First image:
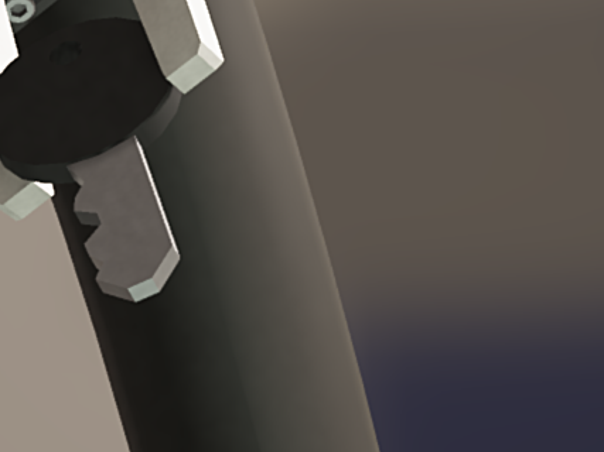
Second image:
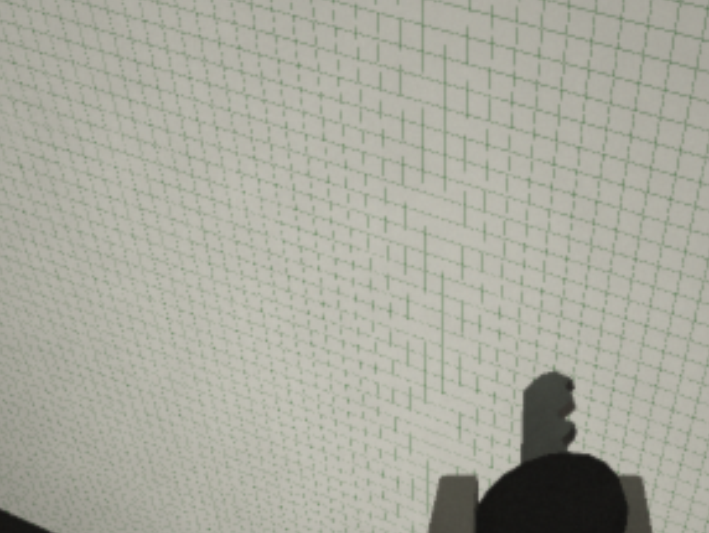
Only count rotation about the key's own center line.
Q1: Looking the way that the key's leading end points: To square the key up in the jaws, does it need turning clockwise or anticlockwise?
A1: Clockwise
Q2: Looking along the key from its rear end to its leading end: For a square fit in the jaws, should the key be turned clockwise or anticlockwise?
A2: Clockwise
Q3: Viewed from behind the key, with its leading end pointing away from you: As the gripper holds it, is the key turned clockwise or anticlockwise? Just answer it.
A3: Anticlockwise
